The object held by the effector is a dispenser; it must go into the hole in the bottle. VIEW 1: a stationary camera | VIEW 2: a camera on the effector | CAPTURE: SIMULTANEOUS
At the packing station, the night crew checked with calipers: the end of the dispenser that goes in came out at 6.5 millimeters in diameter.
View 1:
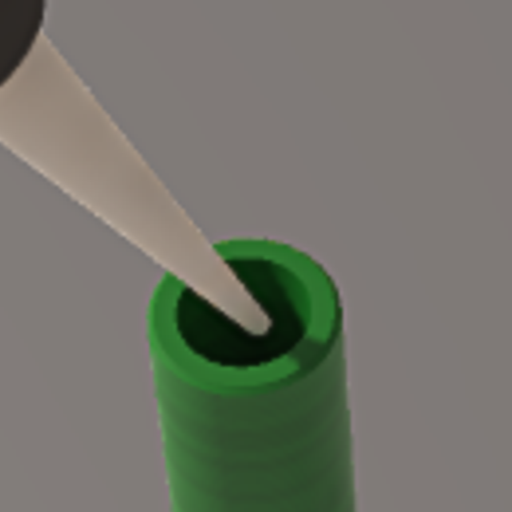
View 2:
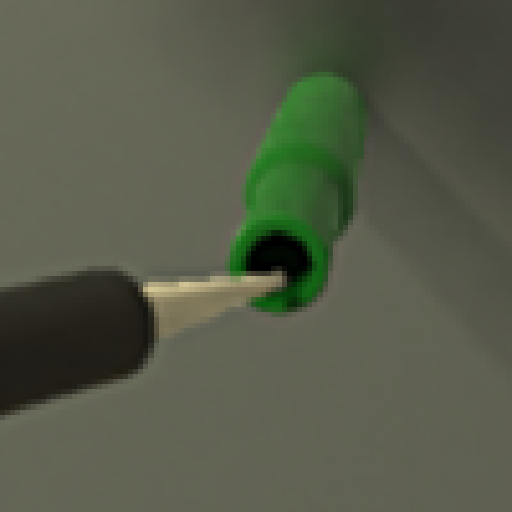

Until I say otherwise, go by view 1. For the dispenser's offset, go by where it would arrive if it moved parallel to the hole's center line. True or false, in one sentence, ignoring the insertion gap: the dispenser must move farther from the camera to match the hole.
True, it must move farther from the camera.
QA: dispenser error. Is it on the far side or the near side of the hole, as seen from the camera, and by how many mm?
Near side, 1.4 mm
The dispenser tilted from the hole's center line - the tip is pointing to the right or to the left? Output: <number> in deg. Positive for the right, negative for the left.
23
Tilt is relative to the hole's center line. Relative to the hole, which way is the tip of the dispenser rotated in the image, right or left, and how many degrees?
Right, 23 degrees
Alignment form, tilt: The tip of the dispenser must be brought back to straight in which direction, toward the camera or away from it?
The tip must be brought back 6° toward the camera.
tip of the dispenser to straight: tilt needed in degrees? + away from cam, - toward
-6°
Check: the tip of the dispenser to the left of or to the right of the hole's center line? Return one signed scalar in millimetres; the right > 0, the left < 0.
0.8
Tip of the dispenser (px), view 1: (259,325)
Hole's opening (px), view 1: (243,311)
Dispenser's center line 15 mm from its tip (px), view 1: (140,208)
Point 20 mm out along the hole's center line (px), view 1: (220,94)
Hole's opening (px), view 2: (278,265)
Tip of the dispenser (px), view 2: (280,280)
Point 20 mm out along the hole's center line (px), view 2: (265,308)
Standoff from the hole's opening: 0.4 mm
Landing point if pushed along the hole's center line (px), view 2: (280,279)
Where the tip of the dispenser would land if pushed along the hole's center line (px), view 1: (260,329)
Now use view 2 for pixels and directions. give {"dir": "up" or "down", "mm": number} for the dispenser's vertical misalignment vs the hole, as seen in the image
{"dir": "down", "mm": 1.6}
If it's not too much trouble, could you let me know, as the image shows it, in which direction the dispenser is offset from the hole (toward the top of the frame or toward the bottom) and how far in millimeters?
Toward the bottom of the frame, 1.6 mm
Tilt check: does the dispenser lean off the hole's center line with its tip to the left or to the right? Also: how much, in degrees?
Right, 23°
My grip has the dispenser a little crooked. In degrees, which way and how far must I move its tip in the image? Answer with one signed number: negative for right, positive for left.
23°
